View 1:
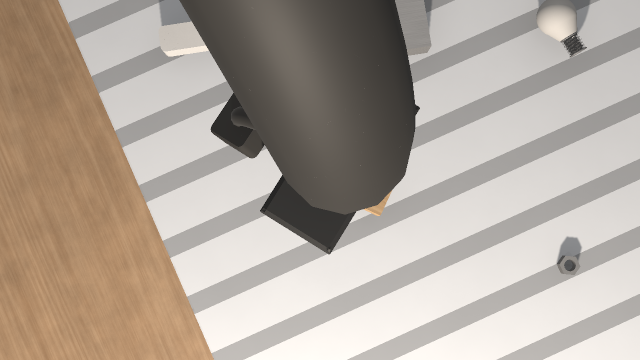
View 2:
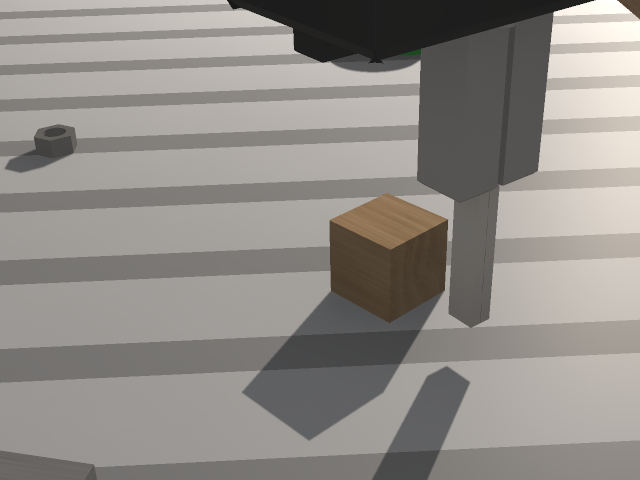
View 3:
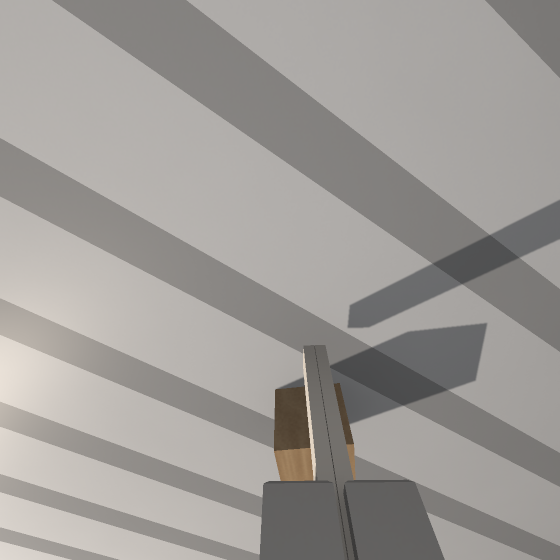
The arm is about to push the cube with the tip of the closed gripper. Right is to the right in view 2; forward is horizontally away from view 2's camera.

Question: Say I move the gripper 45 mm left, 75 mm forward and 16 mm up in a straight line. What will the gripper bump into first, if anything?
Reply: The cube
